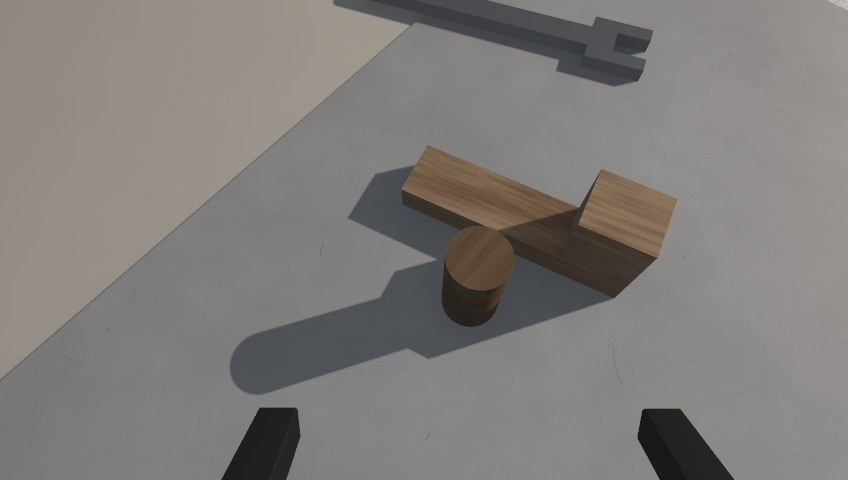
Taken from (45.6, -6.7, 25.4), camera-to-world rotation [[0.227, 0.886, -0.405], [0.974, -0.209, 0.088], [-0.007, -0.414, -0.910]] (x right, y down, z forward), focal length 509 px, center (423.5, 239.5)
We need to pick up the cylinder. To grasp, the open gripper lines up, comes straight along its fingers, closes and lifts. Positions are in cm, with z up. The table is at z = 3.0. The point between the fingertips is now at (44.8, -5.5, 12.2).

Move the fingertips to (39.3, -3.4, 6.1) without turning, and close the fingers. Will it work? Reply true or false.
true

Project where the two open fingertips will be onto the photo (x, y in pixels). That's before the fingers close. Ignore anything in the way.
(369, 283) and (577, 283)
